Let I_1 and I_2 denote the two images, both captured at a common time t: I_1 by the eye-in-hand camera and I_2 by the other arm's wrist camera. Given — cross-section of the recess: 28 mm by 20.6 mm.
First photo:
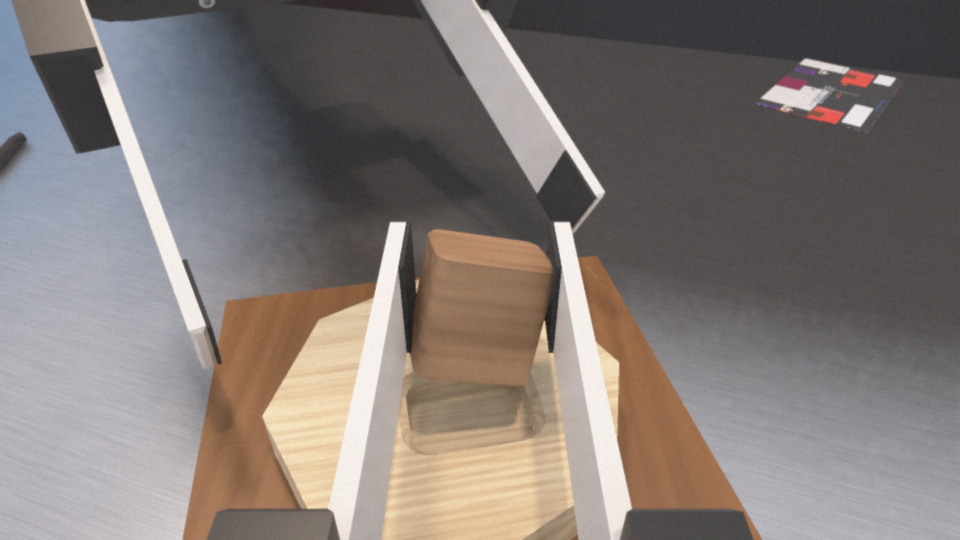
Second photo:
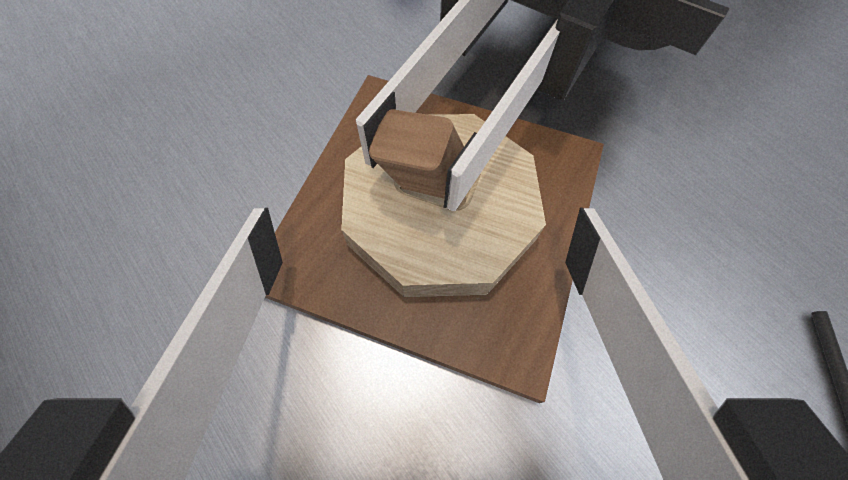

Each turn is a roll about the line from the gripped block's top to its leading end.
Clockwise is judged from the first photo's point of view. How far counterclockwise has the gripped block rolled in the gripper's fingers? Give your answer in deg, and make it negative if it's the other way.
12
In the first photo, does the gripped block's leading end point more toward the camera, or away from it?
Away
